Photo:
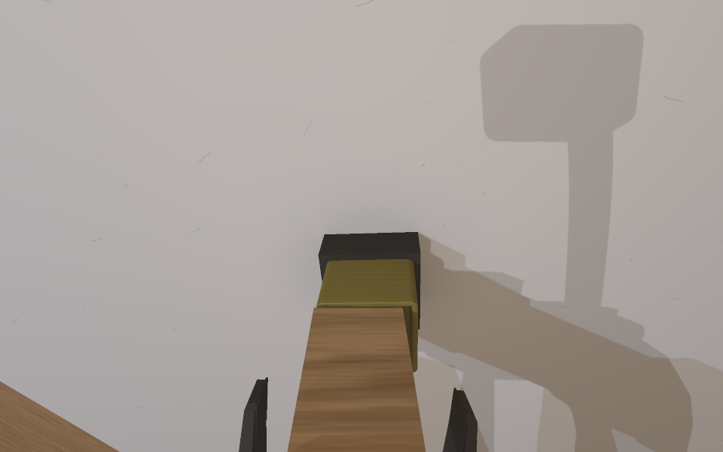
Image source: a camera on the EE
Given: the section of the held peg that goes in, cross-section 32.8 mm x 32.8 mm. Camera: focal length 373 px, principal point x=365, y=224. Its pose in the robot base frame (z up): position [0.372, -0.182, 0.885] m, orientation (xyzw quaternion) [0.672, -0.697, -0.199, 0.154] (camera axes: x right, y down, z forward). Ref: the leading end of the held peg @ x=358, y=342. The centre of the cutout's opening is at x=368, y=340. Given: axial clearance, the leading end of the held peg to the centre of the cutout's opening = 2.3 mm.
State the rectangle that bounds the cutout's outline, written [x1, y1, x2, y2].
[321, 307, 412, 370]
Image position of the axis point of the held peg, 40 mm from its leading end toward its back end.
x=357, y=439
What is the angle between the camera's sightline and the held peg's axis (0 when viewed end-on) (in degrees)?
42°
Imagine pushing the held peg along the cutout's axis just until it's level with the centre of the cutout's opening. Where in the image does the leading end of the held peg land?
x=358, y=337
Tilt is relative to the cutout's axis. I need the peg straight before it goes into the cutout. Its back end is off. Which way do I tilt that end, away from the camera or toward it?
Away from the camera.
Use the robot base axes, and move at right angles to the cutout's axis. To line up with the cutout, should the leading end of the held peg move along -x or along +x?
-x
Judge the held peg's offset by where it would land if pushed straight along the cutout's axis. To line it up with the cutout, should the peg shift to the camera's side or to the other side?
the other side
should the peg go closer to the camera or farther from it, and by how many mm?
farther from the camera, 1.1 mm
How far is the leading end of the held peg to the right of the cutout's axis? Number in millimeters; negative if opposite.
-4.2
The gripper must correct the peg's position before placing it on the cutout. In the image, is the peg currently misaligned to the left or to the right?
To the left
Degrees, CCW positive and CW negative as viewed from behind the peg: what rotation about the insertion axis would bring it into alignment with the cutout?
4°
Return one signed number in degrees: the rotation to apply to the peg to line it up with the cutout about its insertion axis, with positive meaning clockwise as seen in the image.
-4
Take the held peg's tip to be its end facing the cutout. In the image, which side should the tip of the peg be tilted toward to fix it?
Right
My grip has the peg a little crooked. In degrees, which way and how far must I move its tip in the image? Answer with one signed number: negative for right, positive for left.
-3°
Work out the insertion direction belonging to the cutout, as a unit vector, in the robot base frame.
[0.00, 0.00, -1.00]
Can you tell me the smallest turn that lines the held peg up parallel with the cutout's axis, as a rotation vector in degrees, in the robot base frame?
[-4, -4, 0]
